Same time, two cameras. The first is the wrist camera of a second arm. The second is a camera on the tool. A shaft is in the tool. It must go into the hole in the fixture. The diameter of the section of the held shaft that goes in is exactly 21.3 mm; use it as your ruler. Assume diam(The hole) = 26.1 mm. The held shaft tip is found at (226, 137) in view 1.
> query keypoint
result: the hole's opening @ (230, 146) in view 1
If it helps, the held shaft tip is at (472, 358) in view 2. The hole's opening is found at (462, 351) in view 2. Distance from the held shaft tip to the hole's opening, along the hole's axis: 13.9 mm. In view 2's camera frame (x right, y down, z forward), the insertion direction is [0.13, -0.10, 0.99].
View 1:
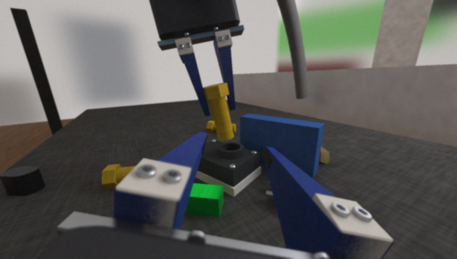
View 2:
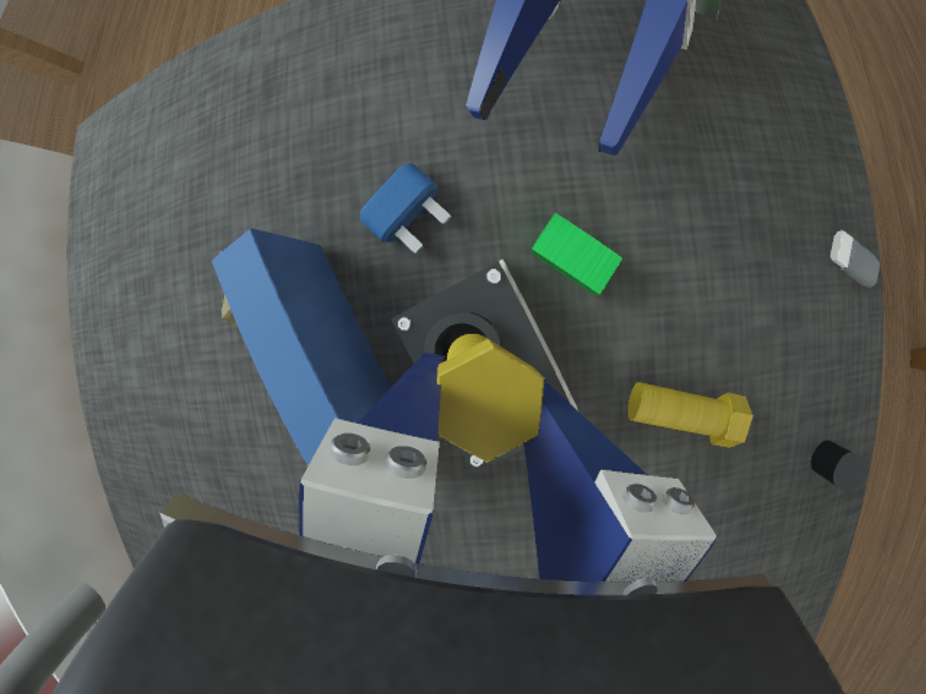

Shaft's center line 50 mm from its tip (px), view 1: (218, 101)
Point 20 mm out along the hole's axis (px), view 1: (230, 132)
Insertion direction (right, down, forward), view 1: [0.02, 0.96, 0.29]
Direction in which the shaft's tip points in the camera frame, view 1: [0.20, 0.93, 0.32]
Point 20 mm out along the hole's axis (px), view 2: (455, 357)
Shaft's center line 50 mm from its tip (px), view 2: (483, 387)
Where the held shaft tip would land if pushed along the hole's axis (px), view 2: (475, 354)
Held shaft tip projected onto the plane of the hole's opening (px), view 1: (226, 147)

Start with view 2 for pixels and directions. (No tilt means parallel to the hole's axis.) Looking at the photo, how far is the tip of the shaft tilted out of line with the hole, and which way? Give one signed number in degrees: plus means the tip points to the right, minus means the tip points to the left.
-10°

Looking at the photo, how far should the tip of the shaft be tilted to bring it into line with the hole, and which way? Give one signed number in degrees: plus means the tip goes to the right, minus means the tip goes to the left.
10°

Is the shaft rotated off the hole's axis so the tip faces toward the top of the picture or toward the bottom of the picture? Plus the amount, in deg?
Up, 2°

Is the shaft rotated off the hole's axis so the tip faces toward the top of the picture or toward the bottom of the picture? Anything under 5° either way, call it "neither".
neither

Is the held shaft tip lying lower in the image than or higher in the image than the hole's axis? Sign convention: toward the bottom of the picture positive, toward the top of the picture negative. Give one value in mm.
1

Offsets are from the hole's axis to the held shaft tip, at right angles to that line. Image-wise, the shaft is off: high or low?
Low
